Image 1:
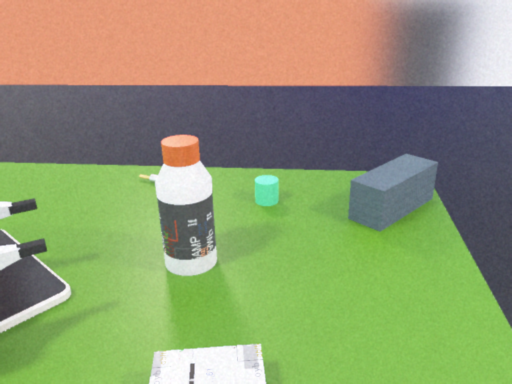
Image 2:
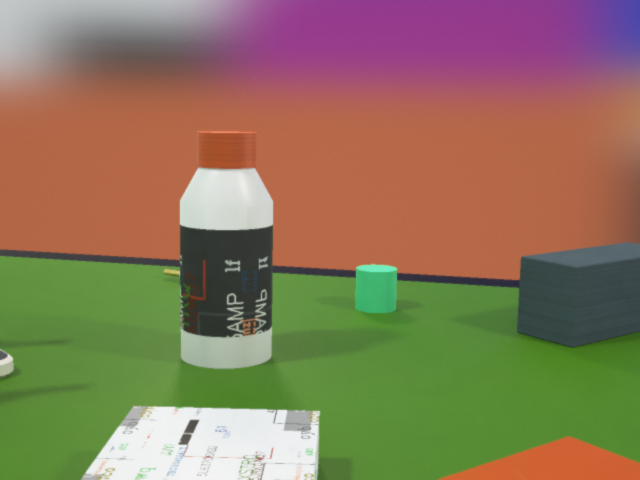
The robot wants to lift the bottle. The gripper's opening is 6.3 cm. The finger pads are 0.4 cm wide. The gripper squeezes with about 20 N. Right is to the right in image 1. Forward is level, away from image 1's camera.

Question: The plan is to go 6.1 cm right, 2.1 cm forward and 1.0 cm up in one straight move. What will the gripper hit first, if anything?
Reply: Nothing
